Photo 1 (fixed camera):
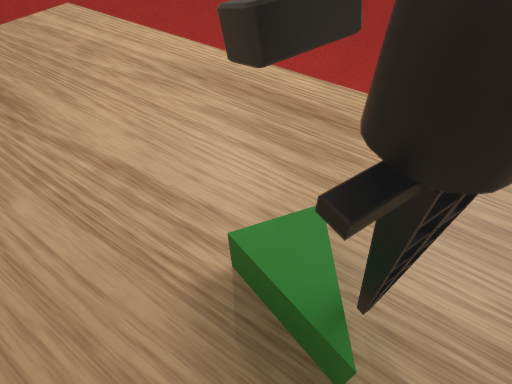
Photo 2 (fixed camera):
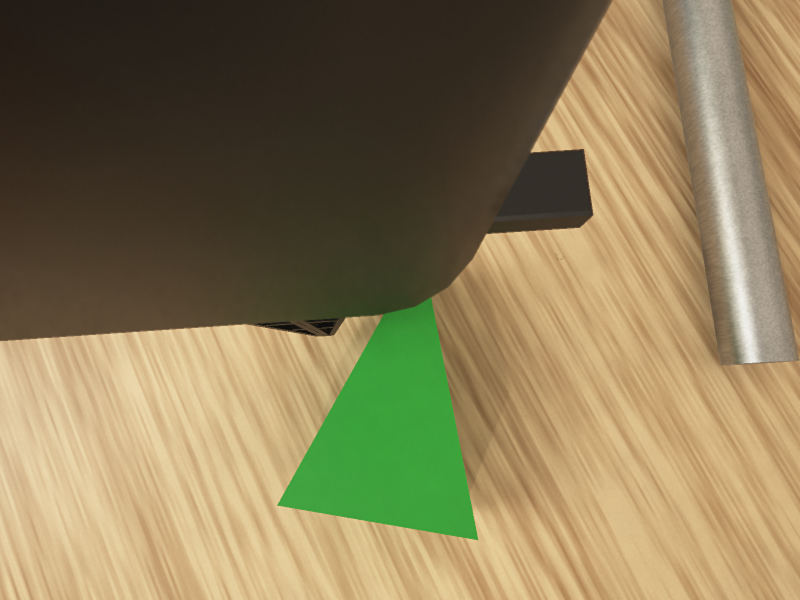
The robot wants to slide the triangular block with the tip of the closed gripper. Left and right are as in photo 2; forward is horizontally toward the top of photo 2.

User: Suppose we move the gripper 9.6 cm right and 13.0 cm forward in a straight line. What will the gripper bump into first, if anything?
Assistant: Nothing
